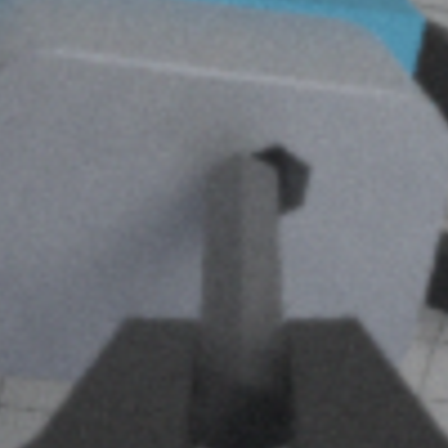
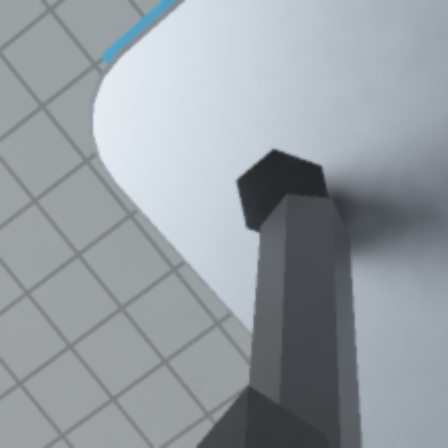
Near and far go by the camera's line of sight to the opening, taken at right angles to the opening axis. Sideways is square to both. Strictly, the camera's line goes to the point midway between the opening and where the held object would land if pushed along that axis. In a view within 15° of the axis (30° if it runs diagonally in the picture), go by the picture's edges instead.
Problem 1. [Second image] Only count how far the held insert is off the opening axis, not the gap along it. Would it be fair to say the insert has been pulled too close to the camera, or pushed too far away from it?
pushed
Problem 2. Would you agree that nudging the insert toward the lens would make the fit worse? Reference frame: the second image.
No
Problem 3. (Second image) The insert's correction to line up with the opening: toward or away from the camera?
Toward
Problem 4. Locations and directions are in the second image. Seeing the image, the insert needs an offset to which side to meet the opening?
The left
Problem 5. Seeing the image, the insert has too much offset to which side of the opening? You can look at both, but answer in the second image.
The right
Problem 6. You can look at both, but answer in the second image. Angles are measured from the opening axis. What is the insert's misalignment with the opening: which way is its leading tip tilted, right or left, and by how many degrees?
Left, 9 degrees
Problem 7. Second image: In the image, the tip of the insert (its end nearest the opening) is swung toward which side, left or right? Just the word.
left
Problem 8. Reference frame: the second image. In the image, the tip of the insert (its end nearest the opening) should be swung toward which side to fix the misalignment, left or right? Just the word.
right
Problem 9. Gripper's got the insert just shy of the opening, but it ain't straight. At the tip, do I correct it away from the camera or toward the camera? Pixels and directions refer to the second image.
Away
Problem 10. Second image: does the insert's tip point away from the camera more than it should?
no
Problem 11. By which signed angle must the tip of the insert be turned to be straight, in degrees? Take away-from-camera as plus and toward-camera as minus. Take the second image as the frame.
+5°
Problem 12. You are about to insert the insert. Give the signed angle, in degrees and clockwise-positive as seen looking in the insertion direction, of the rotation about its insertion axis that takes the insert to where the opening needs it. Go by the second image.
+11°
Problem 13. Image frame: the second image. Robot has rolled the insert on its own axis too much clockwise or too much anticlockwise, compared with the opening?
anticlockwise
